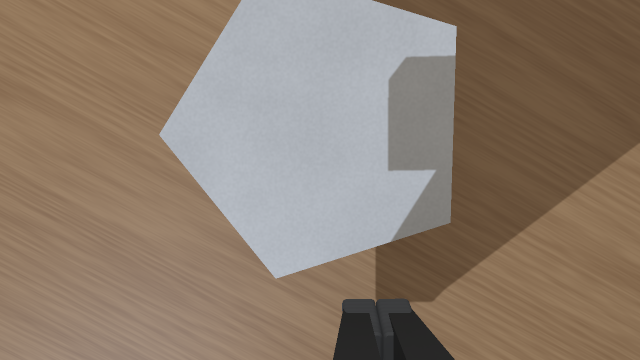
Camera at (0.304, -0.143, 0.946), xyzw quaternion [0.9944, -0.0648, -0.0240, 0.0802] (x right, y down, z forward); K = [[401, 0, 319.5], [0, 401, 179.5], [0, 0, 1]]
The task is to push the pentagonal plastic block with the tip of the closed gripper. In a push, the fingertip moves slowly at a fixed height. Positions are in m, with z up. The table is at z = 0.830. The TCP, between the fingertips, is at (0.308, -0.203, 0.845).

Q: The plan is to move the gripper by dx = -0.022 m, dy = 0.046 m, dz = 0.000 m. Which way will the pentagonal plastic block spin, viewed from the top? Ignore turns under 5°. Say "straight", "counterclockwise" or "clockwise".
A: clockwise
